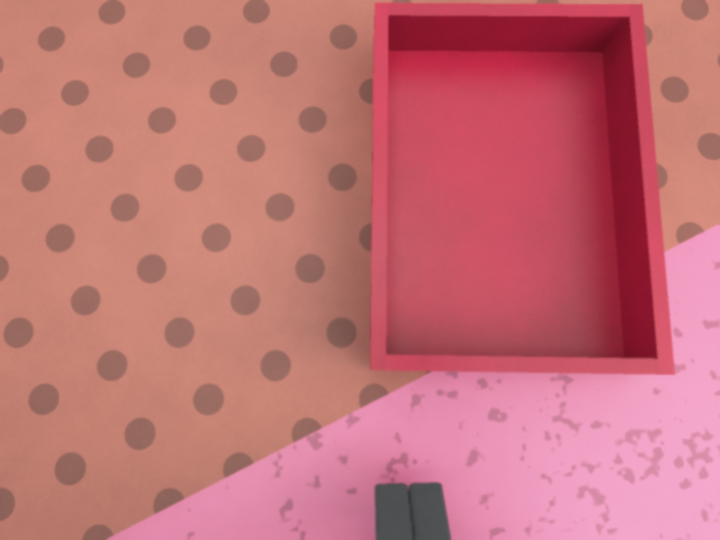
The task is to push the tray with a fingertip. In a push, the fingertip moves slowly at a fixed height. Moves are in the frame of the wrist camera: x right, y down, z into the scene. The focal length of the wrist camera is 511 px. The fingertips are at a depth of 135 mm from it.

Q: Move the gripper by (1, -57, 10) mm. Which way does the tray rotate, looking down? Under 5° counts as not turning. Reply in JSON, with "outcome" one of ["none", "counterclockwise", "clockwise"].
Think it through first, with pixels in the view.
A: The push goes from (407, 508) to (408, 292).
In the view, it goes mostly up.
The center of mass is at (501, 192). Projected to the push's height, it's at (504, 188).
The push's line passes left of the center of mass.
Pushing up, left of the center of mass, turns it clockwise.
Answer: {"outcome": "clockwise"}
